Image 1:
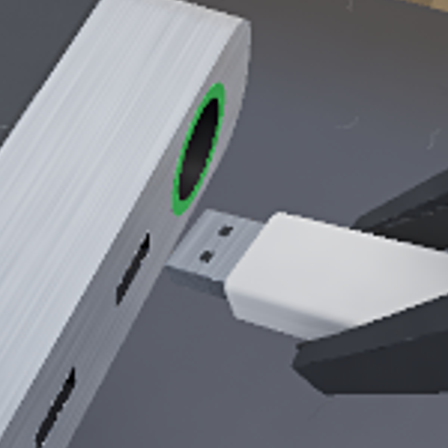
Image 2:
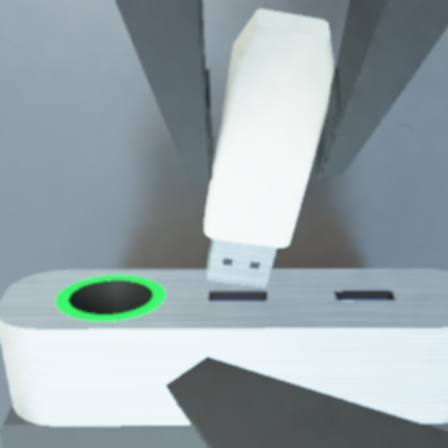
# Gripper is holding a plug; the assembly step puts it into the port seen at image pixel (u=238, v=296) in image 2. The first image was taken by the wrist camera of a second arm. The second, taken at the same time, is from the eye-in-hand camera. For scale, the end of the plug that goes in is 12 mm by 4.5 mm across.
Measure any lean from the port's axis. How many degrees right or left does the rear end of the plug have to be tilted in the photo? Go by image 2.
10° left.
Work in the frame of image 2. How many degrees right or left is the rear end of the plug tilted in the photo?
10° right.
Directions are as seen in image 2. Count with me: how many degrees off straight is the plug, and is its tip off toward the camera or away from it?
20 degrees, away from the camera.
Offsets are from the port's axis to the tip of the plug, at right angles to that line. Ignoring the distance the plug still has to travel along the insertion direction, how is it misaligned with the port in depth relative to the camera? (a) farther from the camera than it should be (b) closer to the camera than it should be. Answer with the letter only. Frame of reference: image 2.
b
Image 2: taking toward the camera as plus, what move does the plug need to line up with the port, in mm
-10.9 mm
